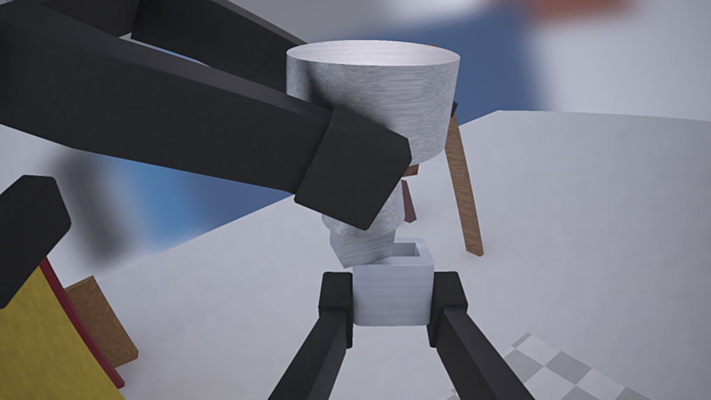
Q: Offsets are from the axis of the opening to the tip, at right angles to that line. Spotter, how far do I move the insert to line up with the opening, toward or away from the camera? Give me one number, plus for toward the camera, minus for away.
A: -9.5 mm

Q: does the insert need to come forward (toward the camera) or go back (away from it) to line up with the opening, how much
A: back, 9.5 mm

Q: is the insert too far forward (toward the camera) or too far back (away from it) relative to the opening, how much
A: too far forward, 9.5 mm

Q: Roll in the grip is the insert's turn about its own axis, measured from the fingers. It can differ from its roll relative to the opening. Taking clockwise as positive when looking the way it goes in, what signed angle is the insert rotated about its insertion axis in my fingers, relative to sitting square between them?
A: -25°

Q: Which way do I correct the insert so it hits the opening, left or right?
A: right

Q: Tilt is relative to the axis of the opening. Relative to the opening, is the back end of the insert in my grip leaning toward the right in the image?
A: Yes

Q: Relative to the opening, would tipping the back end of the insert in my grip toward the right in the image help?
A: No

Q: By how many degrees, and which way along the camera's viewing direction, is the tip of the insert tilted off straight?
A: 20° away from the camera

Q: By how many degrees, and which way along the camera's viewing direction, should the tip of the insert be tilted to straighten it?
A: 20° toward the camera

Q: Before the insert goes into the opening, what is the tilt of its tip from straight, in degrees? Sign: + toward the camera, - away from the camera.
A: -20°

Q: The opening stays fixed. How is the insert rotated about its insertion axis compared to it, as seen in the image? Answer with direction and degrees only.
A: counterclockwise 25 degrees
